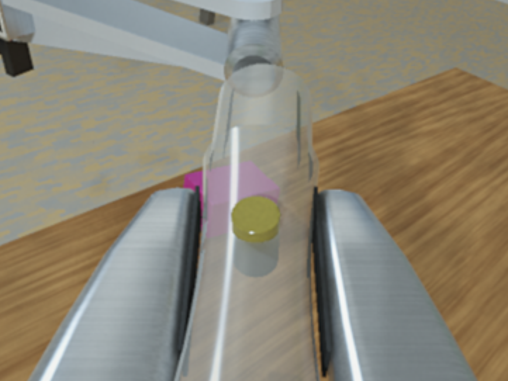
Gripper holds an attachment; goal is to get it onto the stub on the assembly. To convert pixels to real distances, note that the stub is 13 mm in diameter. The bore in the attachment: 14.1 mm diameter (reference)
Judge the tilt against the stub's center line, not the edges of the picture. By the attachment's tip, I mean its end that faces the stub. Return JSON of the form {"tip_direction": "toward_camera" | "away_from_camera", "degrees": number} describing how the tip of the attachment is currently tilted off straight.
{"tip_direction": "toward_camera", "degrees": 9.0}
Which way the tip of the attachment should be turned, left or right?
It should be turned to the left.
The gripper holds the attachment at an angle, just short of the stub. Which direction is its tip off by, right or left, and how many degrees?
Right, 2.4 degrees
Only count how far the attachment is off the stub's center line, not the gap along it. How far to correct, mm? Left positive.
2 mm
